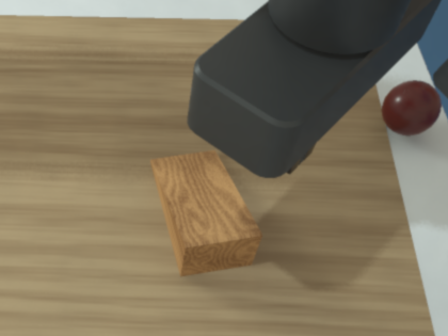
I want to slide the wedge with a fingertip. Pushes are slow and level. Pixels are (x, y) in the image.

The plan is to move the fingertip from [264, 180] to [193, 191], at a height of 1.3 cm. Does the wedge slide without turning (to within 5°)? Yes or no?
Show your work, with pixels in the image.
In the image, it goes mostly left.
The center of mass is at [205, 216].
The push's line passes above the center of mass.
Pushing left, above the center of mass, turns it counterclockwise.
Answer: No
